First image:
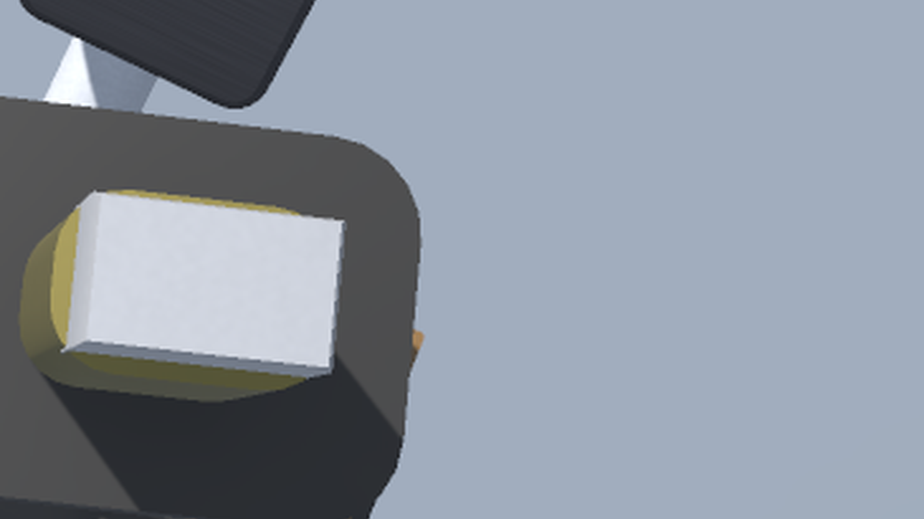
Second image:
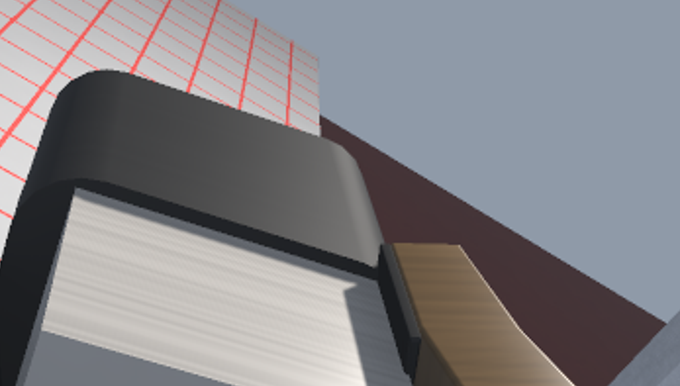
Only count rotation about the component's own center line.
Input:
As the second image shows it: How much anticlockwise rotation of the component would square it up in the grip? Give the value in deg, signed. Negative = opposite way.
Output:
17
